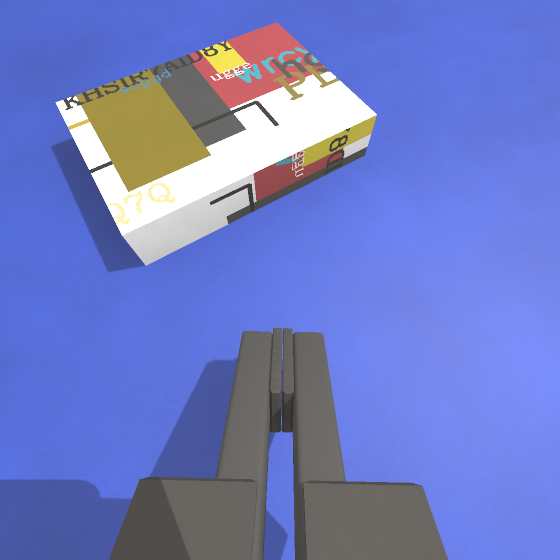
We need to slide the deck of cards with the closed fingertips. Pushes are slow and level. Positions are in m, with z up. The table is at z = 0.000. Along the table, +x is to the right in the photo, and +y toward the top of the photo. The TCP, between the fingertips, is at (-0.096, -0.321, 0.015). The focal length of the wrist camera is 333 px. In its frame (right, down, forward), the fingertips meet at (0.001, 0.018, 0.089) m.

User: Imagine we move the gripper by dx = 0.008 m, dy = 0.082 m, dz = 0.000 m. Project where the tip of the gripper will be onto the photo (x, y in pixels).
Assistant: (302, 128)

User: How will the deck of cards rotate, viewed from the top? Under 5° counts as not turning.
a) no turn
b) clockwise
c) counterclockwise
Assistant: c

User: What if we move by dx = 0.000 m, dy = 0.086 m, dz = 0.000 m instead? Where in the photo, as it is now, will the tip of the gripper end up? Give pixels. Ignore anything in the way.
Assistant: (281, 121)

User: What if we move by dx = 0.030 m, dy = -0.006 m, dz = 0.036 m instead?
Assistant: (471, 329)

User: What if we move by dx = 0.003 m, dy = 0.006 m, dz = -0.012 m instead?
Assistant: (291, 336)

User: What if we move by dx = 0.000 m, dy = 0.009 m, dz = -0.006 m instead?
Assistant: (282, 322)
